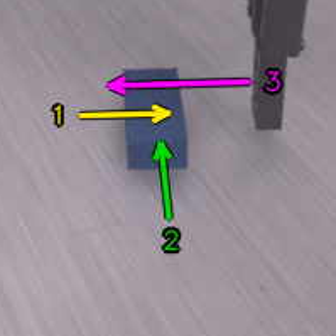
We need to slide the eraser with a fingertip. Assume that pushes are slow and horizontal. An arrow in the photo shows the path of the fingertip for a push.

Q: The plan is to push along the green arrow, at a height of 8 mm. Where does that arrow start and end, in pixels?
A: From (168, 217) to (160, 143)

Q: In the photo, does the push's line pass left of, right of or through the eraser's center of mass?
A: Through it

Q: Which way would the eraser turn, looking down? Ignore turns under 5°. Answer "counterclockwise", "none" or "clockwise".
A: none
